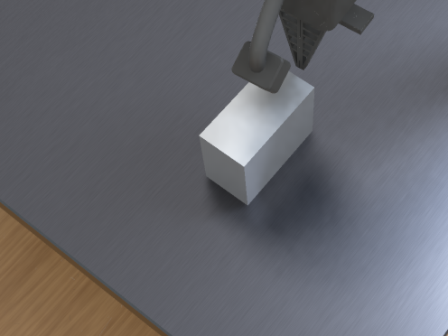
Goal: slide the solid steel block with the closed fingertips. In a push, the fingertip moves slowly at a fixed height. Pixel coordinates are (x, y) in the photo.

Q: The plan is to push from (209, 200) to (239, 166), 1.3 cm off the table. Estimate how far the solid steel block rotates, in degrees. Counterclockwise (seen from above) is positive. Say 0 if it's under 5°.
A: 0
